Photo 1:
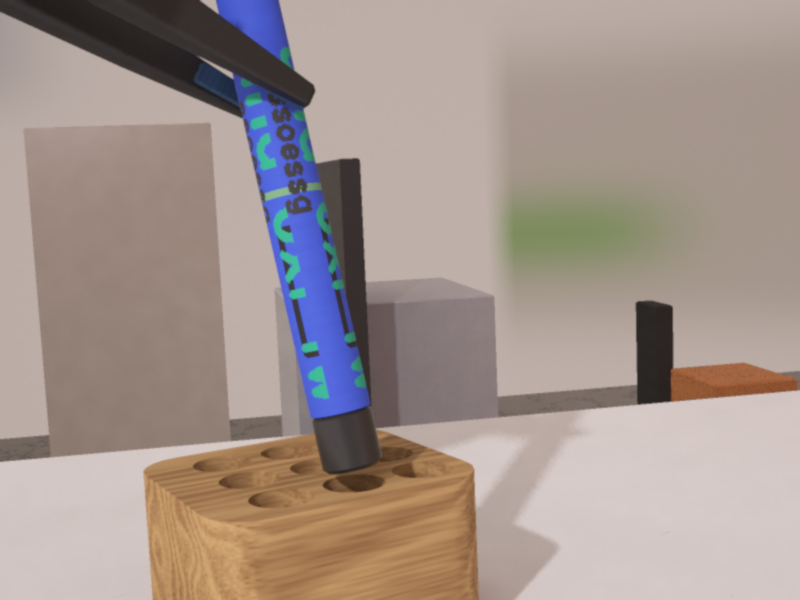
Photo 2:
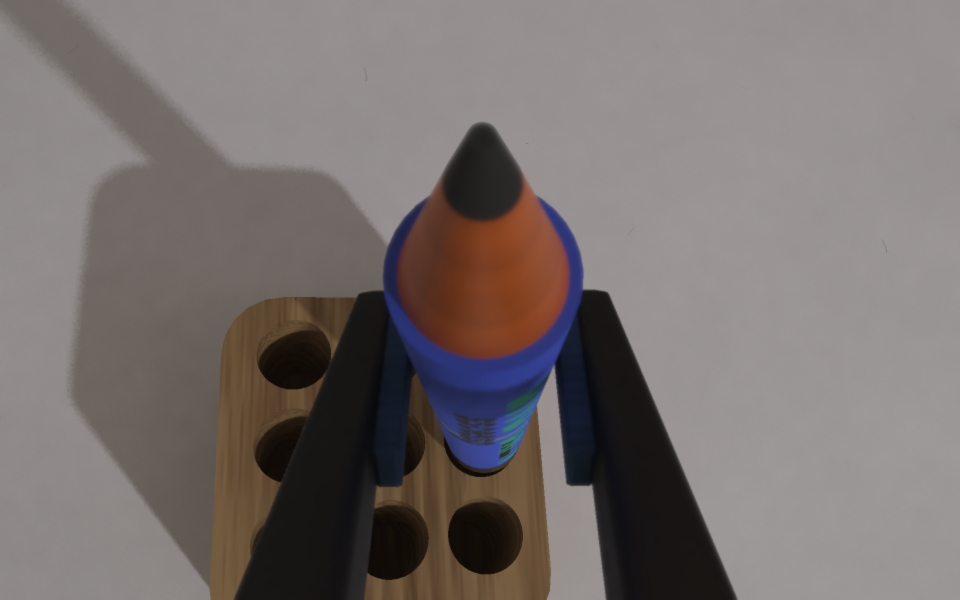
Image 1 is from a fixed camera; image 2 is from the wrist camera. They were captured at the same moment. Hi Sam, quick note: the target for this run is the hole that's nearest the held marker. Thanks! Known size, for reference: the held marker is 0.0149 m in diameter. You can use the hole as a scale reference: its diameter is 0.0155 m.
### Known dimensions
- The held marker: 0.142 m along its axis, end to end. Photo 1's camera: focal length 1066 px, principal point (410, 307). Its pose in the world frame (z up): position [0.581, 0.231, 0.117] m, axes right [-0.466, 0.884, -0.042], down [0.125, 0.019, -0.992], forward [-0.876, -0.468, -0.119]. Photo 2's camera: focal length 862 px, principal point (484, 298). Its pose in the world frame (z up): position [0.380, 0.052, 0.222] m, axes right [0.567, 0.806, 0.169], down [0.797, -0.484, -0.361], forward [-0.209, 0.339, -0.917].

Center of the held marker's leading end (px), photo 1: (353, 467)
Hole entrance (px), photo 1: (354, 483)
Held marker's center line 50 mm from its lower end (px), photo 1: (307, 266)
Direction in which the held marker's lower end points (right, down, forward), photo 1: [0.22, 0.98, 0.02]
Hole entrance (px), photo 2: (480, 440)
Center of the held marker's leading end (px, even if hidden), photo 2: (484, 436)
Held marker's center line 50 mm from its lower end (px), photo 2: (483, 403)
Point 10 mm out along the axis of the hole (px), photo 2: (488, 429)
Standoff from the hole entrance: 4.1 mm
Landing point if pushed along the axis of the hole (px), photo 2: (480, 440)
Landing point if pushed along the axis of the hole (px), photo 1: (354, 483)

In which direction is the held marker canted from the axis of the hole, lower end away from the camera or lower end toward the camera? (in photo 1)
Toward

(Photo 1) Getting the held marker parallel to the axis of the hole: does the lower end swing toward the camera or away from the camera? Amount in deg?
Away, 6°

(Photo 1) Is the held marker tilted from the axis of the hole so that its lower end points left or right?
Right

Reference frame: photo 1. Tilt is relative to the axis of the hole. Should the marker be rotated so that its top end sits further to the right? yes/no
yes
